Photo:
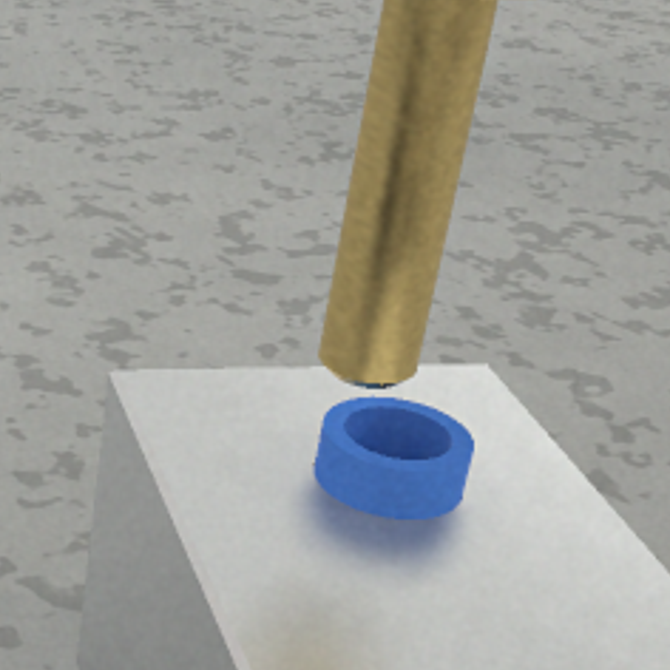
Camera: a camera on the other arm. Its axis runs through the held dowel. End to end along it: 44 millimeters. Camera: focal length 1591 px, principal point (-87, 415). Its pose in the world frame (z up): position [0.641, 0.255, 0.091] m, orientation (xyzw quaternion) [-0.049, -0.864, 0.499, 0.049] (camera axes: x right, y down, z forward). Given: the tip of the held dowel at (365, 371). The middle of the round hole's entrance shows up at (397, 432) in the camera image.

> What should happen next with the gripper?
Move the held dowel 0.0032 m to the right and 0.0053 m further from the camera. Then slide it straight in.

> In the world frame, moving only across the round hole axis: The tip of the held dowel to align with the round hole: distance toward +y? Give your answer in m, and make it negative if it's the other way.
-0.0032

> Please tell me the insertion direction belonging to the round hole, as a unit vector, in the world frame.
[0.00, 0.00, -1.00]

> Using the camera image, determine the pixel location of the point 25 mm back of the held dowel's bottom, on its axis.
(434, 30)

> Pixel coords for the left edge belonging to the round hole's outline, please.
(344, 422)

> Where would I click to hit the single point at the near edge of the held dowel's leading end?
(361, 387)

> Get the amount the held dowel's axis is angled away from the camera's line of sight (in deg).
63.5°

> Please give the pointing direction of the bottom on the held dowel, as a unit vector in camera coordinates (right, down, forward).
[-0.04, 0.87, 0.50]

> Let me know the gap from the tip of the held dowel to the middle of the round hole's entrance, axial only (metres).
0.0073 m

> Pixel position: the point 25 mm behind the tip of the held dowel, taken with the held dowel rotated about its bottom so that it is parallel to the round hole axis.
(434, 30)

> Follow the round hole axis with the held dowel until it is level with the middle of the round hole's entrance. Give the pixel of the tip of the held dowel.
(347, 457)
